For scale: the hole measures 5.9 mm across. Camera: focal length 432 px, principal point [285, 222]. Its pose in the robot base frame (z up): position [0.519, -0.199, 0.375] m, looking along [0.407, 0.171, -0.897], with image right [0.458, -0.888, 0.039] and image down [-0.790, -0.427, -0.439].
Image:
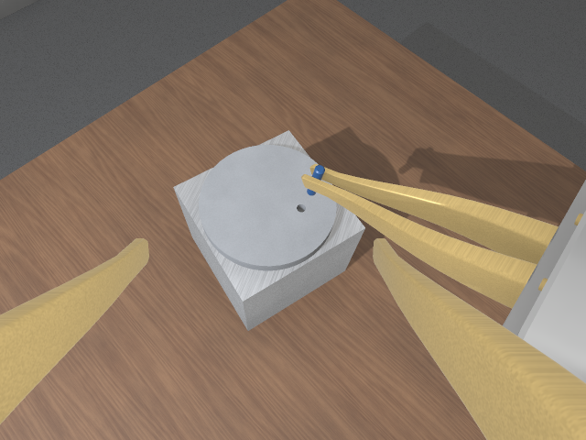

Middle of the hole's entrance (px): [301, 208]
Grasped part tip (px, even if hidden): [311, 192]
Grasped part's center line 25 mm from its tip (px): [318, 172]
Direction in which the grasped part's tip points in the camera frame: [-0.11, 0.37, 0.92]
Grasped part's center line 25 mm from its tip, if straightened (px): [315, 169]
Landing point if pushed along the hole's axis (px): [307, 212]
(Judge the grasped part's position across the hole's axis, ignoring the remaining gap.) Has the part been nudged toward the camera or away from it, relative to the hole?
Toward it
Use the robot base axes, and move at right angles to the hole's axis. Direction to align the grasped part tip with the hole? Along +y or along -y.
+y
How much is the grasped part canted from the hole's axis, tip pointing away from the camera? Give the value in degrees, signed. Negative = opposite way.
4
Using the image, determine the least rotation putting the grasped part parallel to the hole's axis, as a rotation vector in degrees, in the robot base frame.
[-6, 2, 0]
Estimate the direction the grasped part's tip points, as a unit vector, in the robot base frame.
[0.04, 0.10, -0.99]
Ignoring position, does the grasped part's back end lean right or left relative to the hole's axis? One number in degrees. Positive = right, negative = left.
5
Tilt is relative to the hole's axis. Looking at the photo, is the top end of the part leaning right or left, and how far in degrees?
Right, 5°
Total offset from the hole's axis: 5.1 mm
